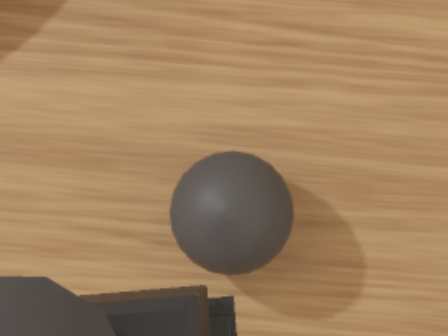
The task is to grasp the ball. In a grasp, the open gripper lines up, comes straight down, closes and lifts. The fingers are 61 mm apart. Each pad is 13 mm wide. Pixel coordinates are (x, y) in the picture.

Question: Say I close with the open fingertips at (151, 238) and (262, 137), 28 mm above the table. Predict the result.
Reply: It's held firmly, and lifts cleanly.
